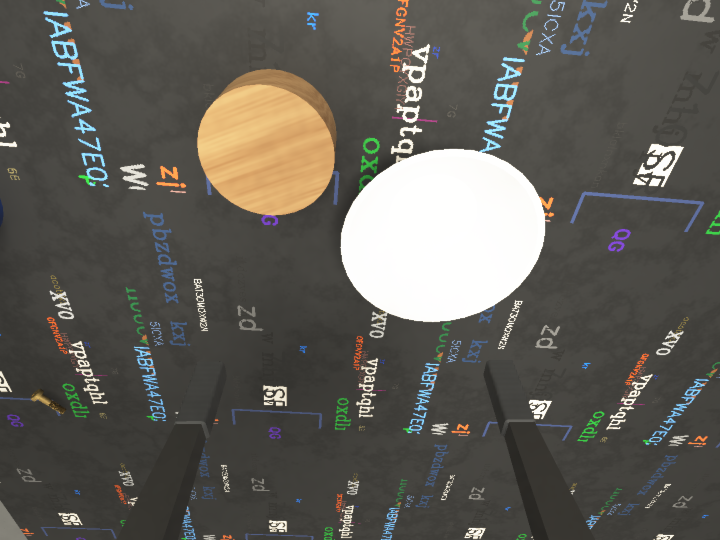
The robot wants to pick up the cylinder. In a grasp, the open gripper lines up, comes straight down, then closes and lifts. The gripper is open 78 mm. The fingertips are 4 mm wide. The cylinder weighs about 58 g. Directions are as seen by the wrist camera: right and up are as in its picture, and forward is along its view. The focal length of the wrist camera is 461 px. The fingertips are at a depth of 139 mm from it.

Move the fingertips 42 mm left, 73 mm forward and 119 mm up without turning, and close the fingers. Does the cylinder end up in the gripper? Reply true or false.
false
